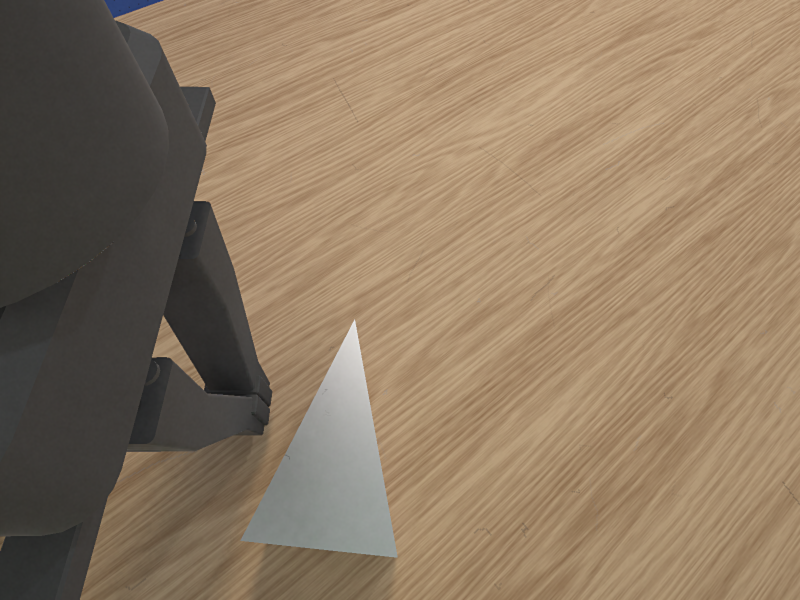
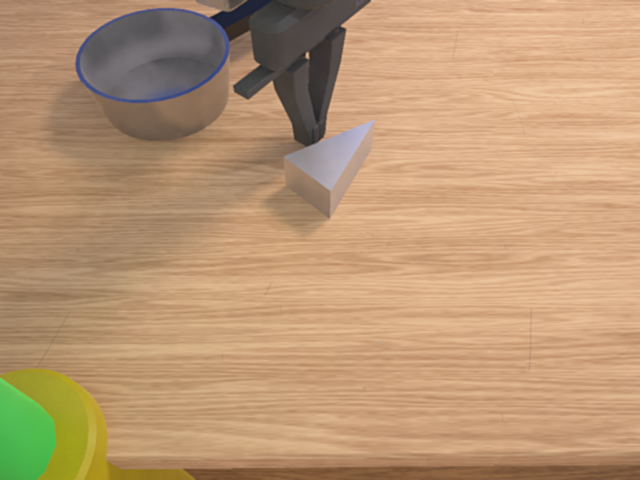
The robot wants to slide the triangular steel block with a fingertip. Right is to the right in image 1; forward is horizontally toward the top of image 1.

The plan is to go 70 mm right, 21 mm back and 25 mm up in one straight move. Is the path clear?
No.
